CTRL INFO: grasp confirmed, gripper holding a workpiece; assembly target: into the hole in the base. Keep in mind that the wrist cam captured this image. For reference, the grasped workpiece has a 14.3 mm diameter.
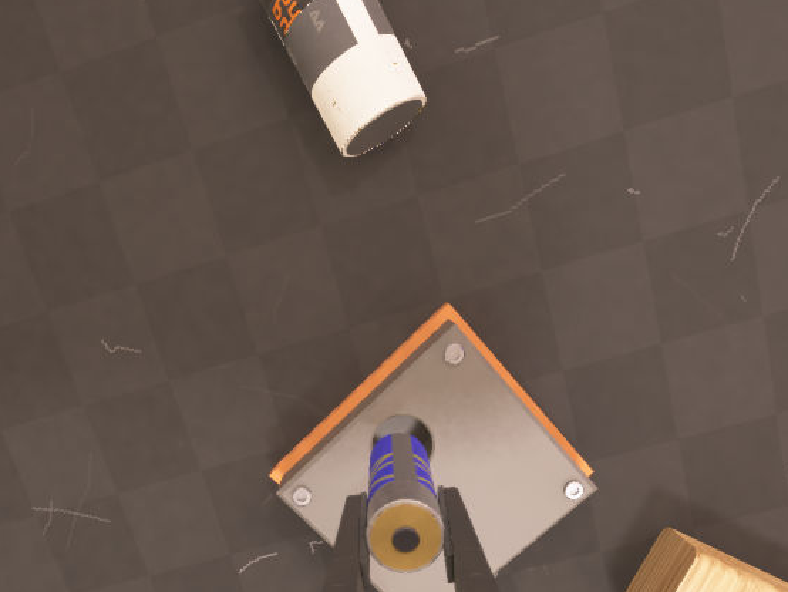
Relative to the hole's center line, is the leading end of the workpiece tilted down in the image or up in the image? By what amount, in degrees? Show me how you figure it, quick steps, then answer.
Leading end at [398, 460]
50 mm back along its center line: [405, 538]
If it were straight, that would be at [409, 534]
The difference has a component of 3.8 px down in the image
At about 5.17 px/mm, that's 3.8 / 5.17 = 0.7 mm
Its tail end leans asin(0.7 / 50) = 1° that way, so its leading end points up in the image
Final answer: 1° up
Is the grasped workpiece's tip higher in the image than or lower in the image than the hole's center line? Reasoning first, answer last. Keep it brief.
Leading end at [398, 460], hole at [402, 446]
Gap along the axis ≈ 24.1 mm
Pushed straight in, it lands at [395, 438]
Its miss has a component of 8.4 px up in the image
Scale that way ≈ 3.5 px/mm
Offset = 8.4 / 3.5 = 2.4 mm
Final answer: higher
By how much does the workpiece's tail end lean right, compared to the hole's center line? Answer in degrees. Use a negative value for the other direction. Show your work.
Leading end at [398, 460]
50 mm back along its center line: [405, 538]
If it were straight, that would be at [409, 534]
The difference has a component of 3.6 px left
At about 5.55 px/mm, that's 3.6 / 5.55 = 0.6 mm
Its tail end leans asin(0.6 / 50) = 1° that way, so its leading end points right
Final answer: -1
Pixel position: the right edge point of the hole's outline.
[432, 446]
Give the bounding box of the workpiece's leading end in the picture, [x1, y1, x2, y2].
[369, 432, 427, 488]
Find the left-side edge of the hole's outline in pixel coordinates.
[372, 446]
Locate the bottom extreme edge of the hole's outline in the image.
[402, 475]
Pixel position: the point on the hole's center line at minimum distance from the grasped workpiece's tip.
[406, 470]
